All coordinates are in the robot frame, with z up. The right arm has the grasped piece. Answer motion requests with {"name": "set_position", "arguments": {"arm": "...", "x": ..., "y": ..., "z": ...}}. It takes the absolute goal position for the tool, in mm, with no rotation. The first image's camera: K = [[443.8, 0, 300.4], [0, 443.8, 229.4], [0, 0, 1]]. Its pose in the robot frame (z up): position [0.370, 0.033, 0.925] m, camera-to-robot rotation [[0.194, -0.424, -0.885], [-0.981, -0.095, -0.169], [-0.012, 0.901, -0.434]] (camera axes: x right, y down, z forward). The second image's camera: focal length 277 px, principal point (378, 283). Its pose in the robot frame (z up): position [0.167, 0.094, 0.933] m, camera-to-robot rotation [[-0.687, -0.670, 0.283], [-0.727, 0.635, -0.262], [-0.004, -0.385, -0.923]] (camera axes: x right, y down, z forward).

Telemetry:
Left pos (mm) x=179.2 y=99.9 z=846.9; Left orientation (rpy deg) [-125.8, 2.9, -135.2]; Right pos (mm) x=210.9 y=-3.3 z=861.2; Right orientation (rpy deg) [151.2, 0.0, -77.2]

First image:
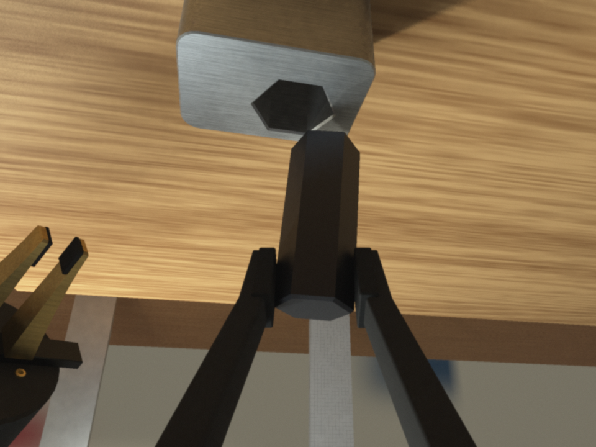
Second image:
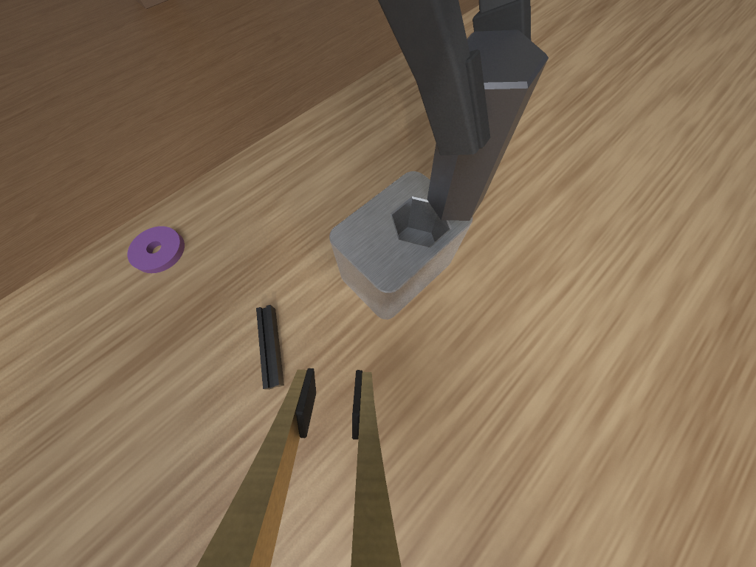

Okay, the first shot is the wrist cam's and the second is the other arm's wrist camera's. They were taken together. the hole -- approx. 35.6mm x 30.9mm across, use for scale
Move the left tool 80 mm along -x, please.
{"name": "set_position", "arguments": {"arm": "left", "x": 99.2, "y": 99.9, "z": 846.9}}
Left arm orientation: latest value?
[-125.8, 2.9, -135.2]
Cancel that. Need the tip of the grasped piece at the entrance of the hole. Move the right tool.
{"name": "set_position", "arguments": {"arm": "right", "x": 219.5, "y": 12.8, "z": 849.4}}
